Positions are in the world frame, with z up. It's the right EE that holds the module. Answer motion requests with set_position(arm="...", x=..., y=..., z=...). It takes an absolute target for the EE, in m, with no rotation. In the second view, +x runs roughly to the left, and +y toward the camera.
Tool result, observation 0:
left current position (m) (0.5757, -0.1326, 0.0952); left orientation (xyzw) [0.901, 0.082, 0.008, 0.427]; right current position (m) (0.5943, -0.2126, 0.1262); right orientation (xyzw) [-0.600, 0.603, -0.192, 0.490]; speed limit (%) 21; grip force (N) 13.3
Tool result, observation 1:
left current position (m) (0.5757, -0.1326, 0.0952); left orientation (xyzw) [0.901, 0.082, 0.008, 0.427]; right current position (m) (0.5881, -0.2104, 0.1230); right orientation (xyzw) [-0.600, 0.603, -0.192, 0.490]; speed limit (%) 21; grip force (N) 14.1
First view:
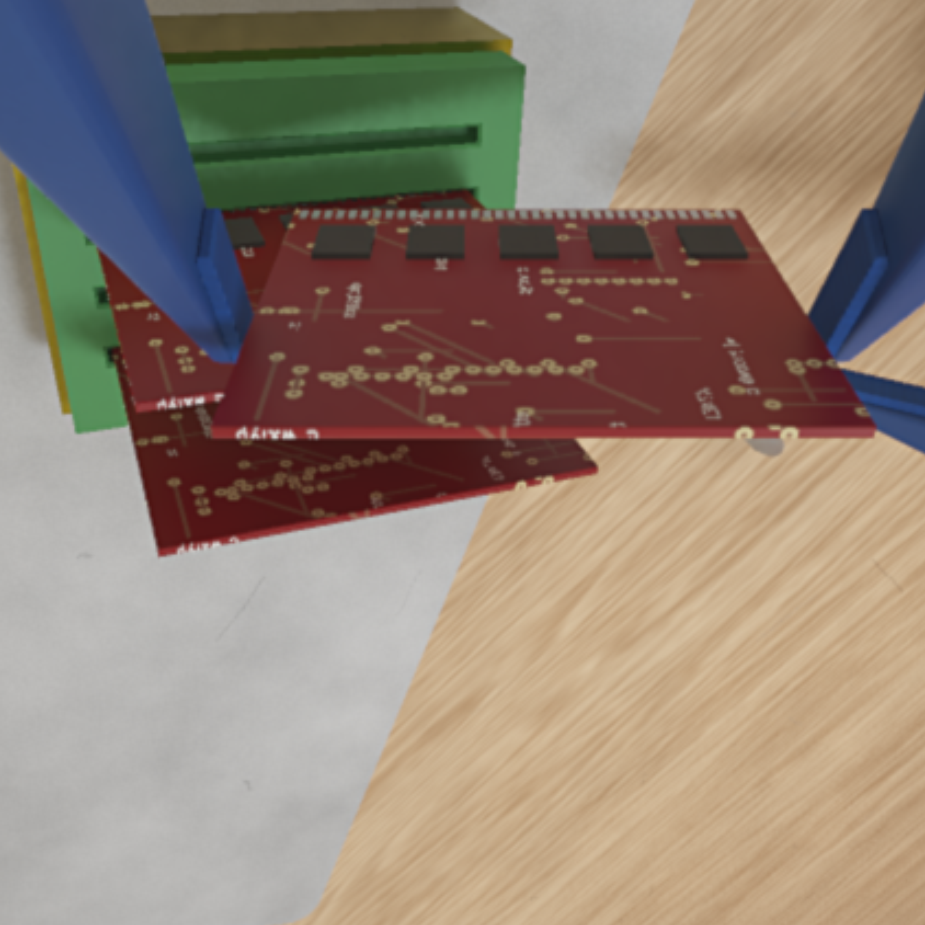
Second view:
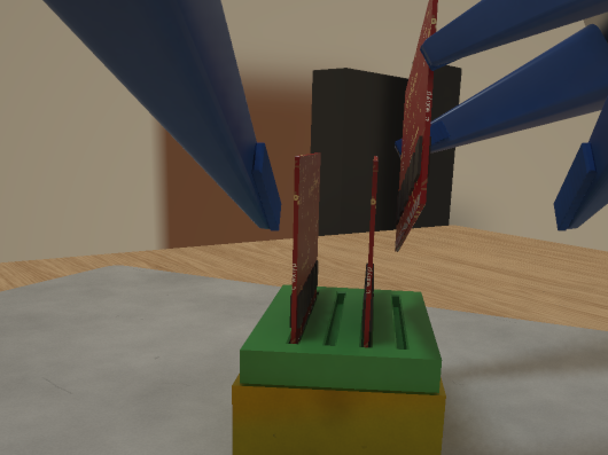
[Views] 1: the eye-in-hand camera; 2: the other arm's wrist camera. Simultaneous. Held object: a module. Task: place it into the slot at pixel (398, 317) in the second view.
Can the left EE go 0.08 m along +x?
set_position(arm="left", x=0.6557, y=-0.1326, z=0.0952)

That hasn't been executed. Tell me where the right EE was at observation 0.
(0.5943, -0.2126, 0.1262)
